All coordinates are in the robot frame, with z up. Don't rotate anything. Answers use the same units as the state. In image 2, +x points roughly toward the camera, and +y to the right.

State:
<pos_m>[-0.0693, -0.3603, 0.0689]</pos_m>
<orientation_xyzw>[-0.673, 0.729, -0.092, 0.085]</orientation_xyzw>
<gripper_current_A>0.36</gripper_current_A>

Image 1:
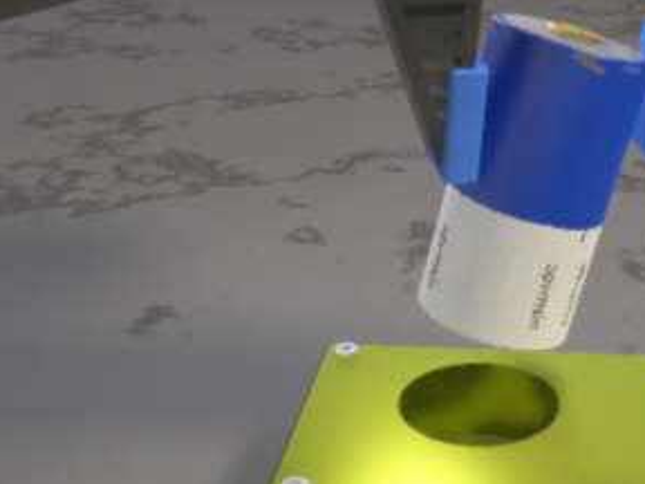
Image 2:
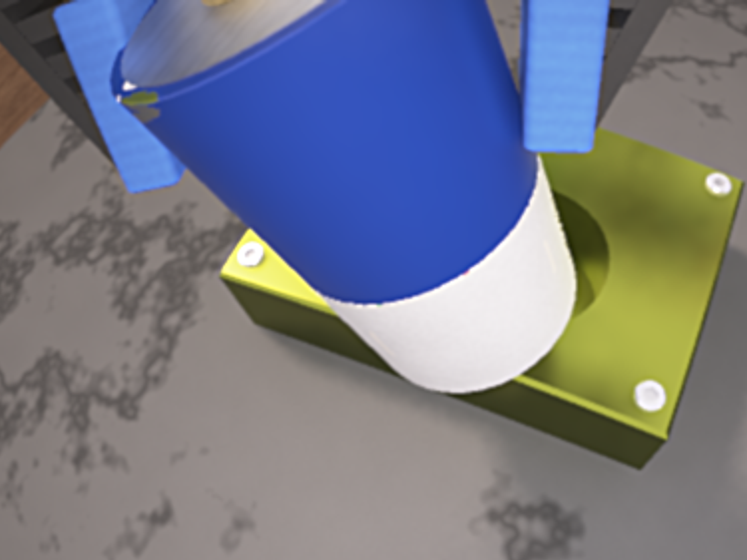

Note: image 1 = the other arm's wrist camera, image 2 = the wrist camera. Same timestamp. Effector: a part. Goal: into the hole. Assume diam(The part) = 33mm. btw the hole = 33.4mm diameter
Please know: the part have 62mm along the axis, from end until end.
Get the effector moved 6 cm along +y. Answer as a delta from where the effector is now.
[0.0000, 0.0600, 0.0000]
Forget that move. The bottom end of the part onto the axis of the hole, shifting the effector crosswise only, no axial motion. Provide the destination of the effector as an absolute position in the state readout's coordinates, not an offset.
[-0.0842, -0.3506, 0.0689]
